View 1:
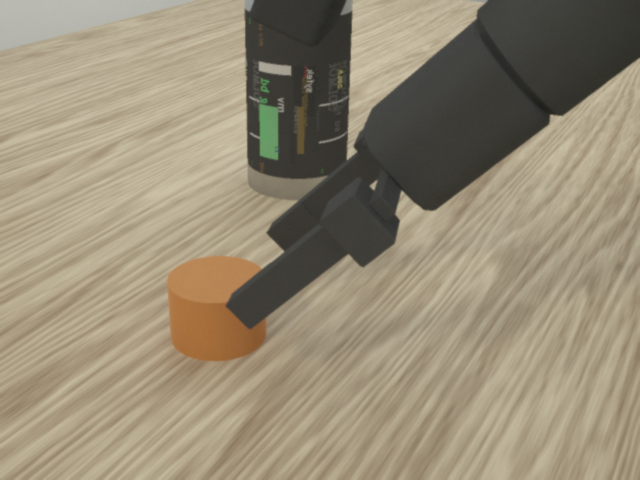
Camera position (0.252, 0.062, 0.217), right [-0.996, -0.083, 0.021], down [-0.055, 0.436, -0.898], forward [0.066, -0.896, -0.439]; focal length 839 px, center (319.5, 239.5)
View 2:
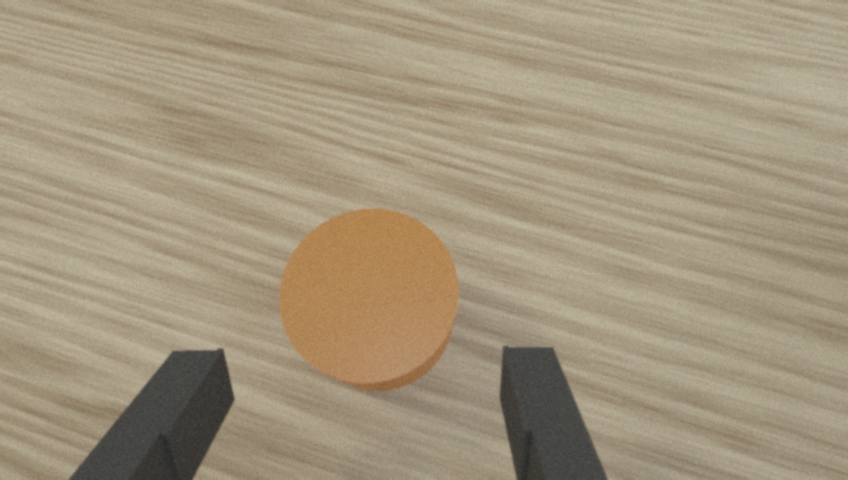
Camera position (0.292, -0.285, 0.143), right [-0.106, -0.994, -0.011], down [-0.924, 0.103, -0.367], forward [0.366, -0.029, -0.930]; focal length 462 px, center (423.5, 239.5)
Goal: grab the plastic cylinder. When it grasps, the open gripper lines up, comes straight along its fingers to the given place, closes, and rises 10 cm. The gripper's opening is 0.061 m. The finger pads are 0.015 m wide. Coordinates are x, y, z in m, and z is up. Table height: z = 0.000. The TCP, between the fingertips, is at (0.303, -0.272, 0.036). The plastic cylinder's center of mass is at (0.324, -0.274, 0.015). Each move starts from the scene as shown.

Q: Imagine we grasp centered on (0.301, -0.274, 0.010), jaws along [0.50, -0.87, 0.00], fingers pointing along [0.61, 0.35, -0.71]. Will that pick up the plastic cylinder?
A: No.

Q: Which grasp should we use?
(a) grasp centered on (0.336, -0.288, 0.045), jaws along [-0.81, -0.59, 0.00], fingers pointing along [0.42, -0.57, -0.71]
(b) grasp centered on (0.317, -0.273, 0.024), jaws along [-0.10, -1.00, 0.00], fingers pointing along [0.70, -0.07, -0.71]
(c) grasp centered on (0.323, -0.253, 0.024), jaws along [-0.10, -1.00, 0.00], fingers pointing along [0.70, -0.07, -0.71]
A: (b)

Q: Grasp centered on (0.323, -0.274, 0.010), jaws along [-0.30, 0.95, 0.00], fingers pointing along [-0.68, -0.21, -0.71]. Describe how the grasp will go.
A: It's held firmly, and lifts cleanly.
